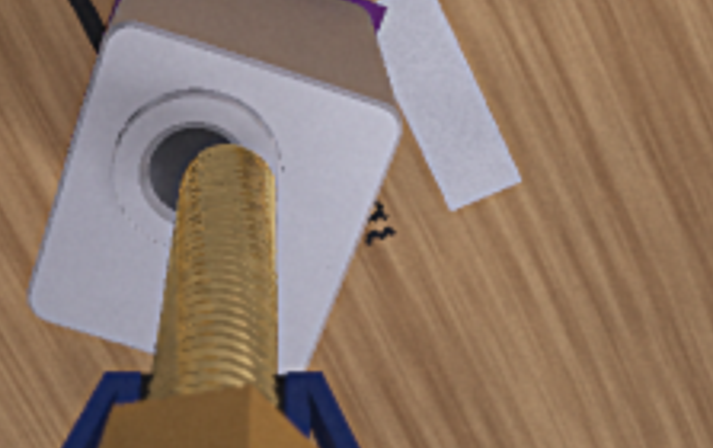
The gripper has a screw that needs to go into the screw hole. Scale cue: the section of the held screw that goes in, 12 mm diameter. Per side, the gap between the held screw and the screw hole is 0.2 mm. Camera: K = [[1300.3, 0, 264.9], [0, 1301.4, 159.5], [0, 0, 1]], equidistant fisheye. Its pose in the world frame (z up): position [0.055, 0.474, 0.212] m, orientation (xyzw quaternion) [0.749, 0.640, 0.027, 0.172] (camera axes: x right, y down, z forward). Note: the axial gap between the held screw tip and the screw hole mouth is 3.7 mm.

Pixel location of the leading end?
[228, 186]

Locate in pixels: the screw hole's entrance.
[196, 176]

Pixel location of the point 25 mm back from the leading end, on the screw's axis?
[222, 273]

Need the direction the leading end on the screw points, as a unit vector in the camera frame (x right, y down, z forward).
[0.00, -0.36, 0.93]

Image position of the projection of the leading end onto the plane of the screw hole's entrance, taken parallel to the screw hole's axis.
[229, 175]

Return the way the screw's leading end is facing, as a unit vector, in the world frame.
[-0.09, -0.16, -0.98]

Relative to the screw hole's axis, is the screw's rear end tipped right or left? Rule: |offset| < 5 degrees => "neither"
neither

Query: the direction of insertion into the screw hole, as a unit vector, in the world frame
[-0.09, -0.16, -0.98]

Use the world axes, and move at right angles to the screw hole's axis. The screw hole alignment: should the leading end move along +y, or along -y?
-y

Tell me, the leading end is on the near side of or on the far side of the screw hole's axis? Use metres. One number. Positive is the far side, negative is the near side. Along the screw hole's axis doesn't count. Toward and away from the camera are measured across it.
-0.0006

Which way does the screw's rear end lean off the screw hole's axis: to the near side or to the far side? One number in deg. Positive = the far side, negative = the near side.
0

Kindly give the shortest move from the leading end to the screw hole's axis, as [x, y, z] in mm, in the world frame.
[-0.7, -4.1, 0.8]

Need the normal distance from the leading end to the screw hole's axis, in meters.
0.0042
